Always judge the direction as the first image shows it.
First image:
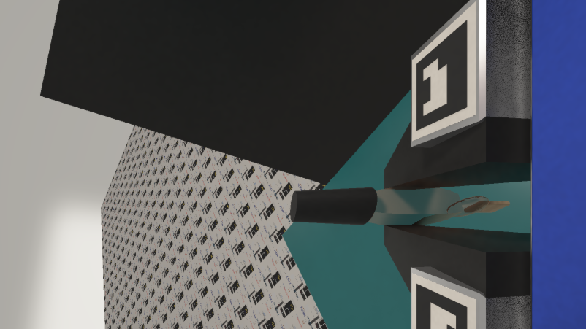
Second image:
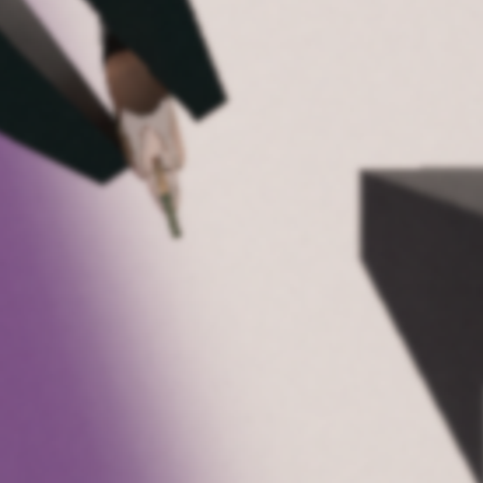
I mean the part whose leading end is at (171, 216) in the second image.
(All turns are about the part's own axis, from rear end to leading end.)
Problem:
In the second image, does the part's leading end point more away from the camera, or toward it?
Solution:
toward
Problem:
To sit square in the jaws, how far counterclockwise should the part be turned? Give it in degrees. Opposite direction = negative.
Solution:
-21.4
